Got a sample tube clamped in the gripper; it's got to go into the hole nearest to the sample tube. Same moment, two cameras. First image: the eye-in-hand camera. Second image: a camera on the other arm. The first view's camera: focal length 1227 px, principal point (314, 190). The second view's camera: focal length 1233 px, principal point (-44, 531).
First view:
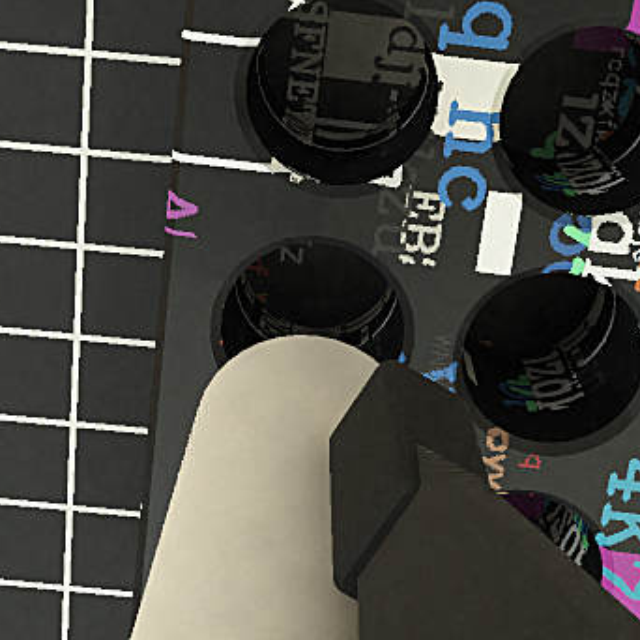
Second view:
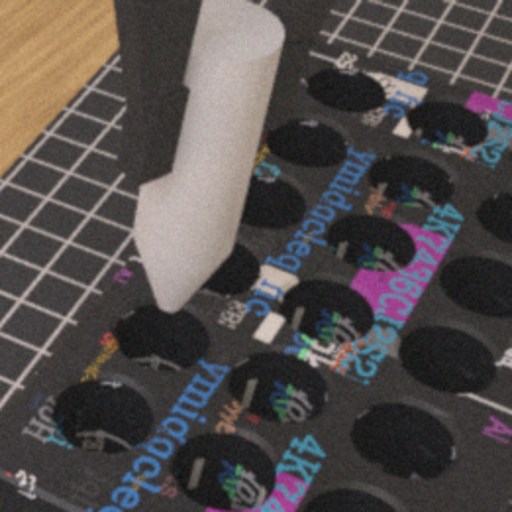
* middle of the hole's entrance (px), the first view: (312, 333)
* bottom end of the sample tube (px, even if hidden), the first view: (310, 360)
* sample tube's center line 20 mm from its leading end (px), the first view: (302, 454)
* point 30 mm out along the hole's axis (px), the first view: (300, 469)
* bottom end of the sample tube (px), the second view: (169, 303)
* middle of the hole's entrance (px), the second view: (162, 332)
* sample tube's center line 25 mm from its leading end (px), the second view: (190, 200)
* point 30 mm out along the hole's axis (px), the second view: (187, 213)
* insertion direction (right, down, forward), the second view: [-0.02, 0.60, 0.80]
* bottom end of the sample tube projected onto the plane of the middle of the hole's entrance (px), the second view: (163, 332)
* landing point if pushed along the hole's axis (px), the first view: (313, 331)
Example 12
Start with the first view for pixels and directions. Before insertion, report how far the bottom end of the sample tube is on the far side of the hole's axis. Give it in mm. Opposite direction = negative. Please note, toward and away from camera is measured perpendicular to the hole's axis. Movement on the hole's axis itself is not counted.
0
